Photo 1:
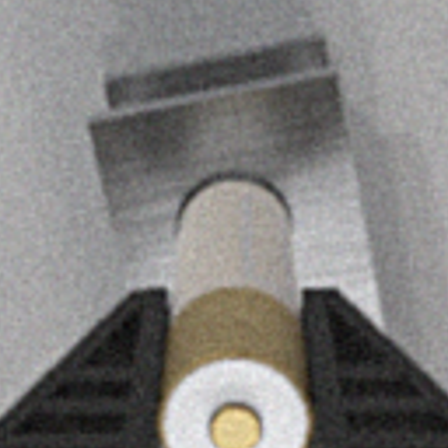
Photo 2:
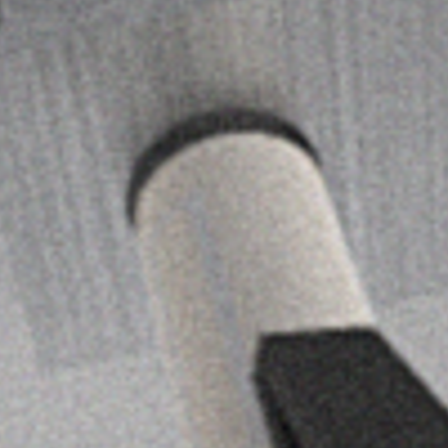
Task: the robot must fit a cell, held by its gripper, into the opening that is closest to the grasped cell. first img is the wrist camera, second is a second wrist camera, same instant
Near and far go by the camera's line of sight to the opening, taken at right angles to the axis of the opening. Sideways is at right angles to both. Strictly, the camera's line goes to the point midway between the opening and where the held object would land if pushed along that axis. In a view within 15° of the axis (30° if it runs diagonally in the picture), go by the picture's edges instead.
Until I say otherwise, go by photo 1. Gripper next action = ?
It's lined up and straight, so guide it straight in.
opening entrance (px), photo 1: (234, 226)
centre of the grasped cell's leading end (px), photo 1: (235, 233)
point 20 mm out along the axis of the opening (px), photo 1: (234, 285)
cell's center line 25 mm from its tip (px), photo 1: (235, 312)
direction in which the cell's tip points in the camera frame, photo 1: [0.00, -0.27, 0.96]
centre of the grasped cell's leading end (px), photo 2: (228, 207)
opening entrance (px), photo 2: (221, 189)
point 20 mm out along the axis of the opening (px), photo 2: (271, 359)
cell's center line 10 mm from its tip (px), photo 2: (252, 289)
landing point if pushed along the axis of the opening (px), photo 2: (222, 188)
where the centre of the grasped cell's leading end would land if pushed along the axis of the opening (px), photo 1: (235, 226)
